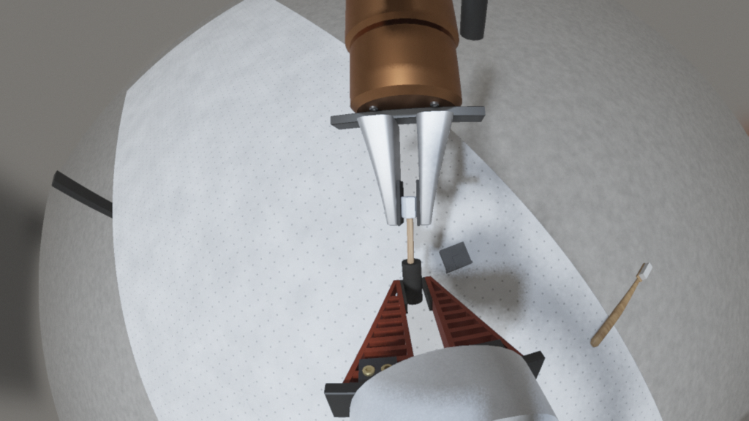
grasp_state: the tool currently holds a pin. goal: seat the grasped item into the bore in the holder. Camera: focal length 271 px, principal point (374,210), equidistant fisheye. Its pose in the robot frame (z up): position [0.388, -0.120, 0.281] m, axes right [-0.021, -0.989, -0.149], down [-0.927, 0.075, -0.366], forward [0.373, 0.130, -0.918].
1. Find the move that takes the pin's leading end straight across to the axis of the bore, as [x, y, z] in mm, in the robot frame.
[7.2, -0.3, -11.7]

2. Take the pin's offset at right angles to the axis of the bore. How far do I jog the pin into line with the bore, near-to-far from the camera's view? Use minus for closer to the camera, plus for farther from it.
+14 mm

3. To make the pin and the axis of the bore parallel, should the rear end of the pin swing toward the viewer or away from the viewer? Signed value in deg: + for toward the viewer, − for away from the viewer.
1

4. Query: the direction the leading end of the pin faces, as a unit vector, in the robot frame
[-0.86, 0.05, -0.52]

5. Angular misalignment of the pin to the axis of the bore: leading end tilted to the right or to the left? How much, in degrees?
3° left

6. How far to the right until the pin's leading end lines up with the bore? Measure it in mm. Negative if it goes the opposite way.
0

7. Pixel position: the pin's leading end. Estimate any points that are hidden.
(410,262)

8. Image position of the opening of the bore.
(411,261)

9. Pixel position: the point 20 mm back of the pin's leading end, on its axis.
(410,231)

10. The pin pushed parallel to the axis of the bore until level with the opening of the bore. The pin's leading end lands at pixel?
(411,269)
